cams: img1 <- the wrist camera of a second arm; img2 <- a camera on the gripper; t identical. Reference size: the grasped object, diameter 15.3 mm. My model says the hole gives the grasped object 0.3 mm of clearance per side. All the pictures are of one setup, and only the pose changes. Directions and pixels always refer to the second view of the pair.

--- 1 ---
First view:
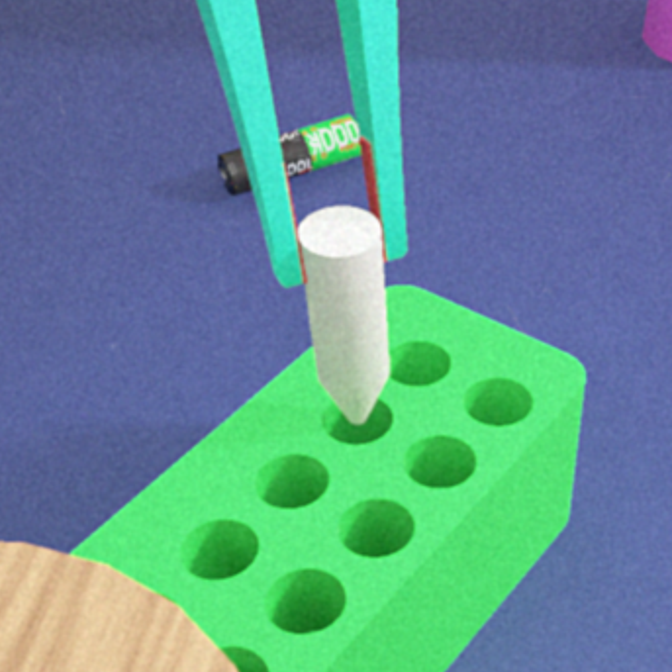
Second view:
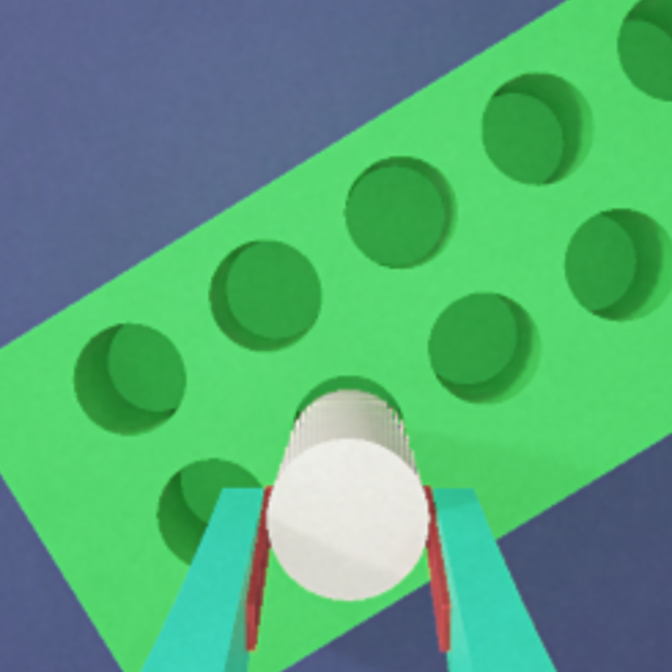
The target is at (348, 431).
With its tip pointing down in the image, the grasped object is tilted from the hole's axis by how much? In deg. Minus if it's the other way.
1
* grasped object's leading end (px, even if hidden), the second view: (349, 432)
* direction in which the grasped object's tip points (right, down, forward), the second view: [0.00, 0.00, 1.00]

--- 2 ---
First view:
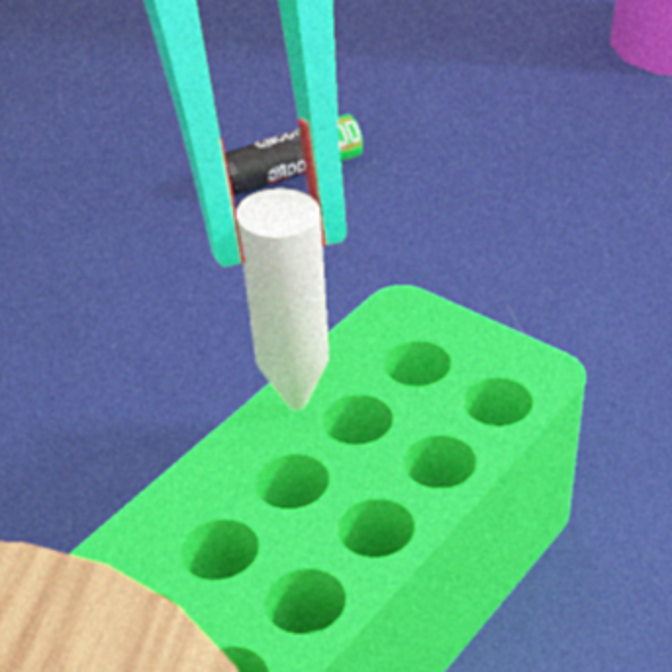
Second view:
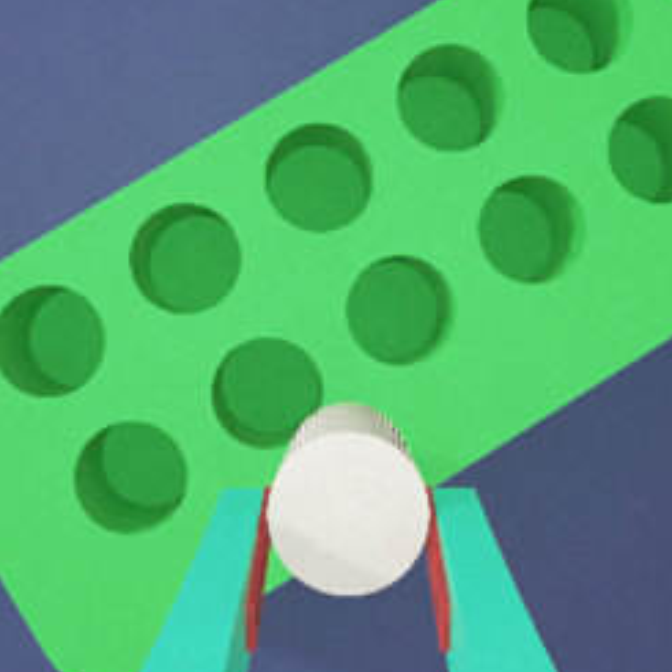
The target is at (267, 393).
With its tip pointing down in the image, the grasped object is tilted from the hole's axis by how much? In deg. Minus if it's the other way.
0
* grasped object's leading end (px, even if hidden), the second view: (348, 449)
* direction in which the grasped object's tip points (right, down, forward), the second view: [0.00, 0.06, 1.00]

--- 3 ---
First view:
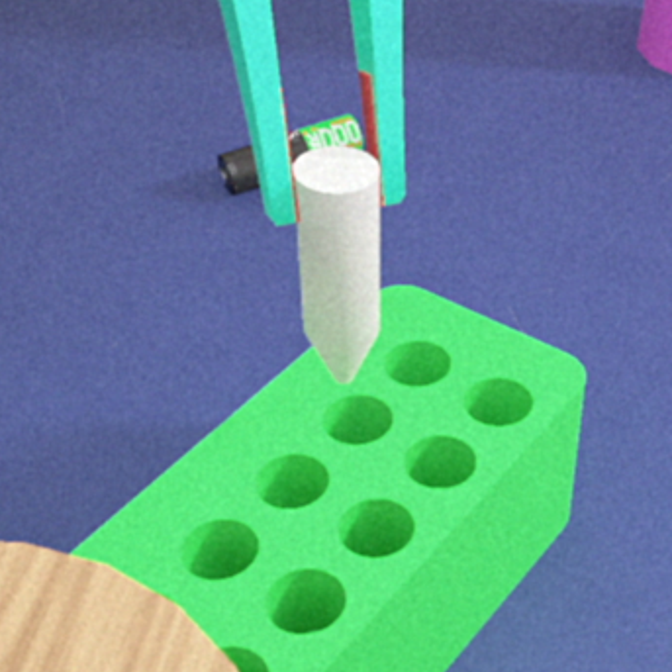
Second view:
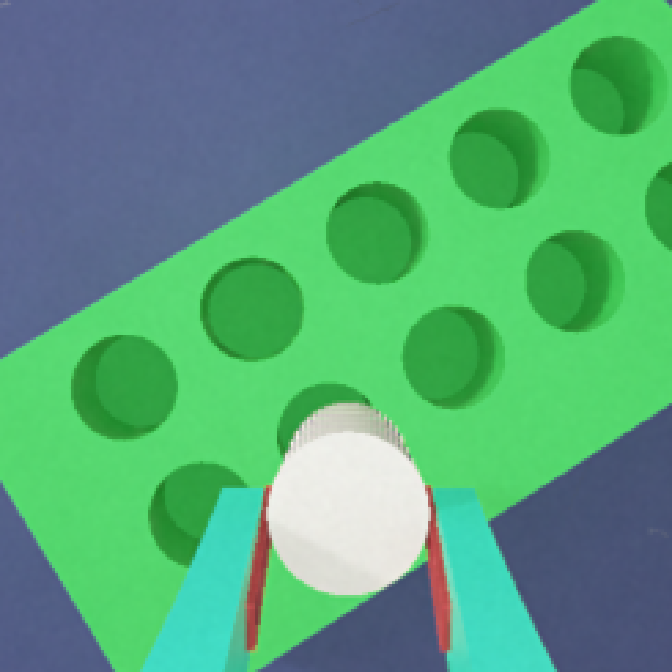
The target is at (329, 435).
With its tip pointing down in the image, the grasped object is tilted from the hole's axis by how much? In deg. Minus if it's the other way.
0
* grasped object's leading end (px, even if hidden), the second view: (348, 449)
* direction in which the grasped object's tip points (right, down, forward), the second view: [0.00, 0.06, 1.00]

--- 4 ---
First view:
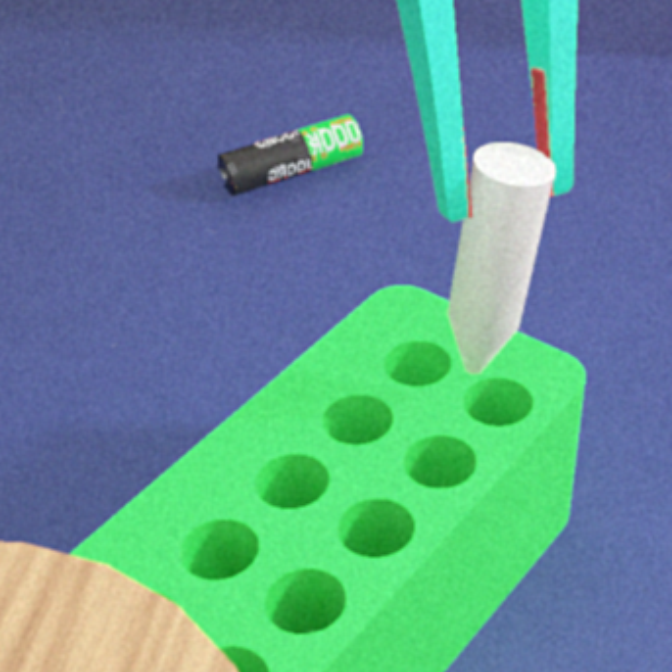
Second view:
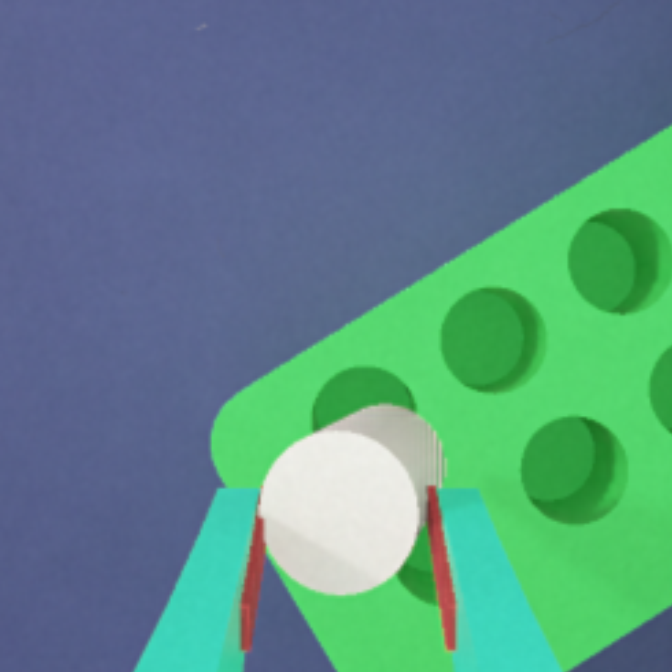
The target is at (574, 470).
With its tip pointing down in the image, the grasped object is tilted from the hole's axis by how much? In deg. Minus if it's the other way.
0
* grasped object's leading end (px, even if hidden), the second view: (398, 452)
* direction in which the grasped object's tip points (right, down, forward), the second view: [0.16, 0.07, 0.98]

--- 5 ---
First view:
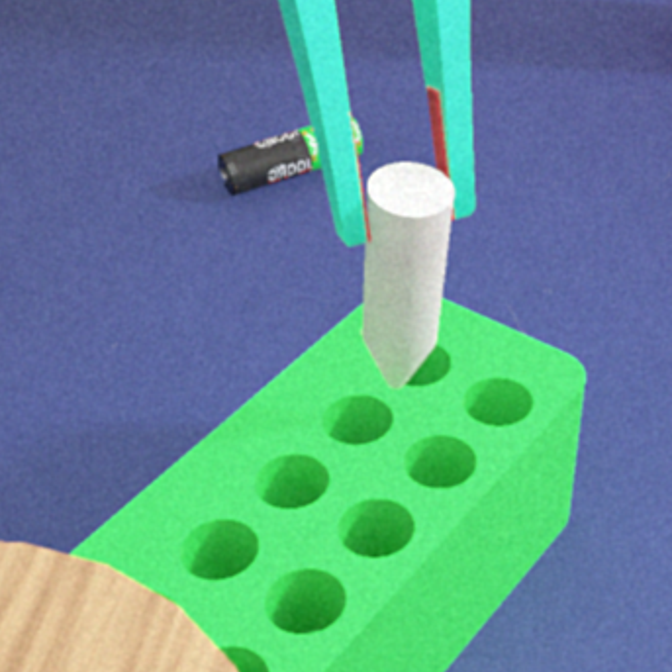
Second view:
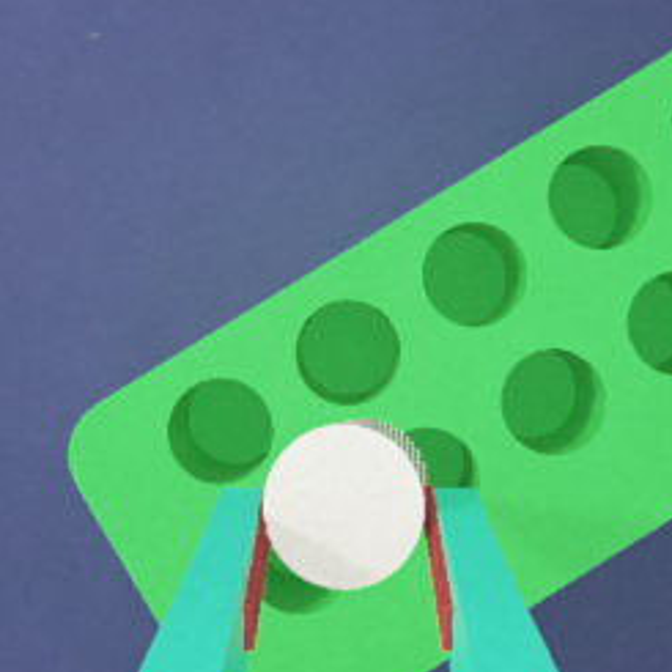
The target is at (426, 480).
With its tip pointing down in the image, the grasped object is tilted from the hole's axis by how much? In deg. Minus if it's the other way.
5
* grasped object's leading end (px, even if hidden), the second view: (372, 472)
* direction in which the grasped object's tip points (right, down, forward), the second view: [0.08, 0.14, 0.99]
